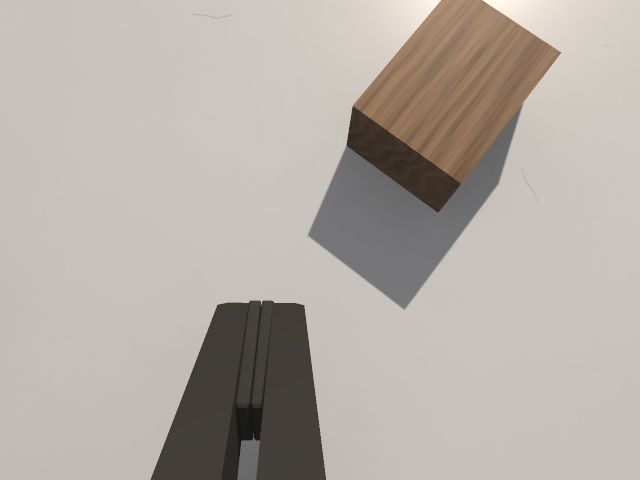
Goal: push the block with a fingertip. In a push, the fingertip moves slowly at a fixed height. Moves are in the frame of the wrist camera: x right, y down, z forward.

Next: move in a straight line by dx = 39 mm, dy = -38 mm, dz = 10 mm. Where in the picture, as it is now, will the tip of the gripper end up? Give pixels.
(443, 140)

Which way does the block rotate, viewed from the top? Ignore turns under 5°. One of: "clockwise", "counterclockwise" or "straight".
counterclockwise

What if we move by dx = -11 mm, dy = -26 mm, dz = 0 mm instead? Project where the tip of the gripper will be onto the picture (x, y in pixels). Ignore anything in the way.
(208, 190)
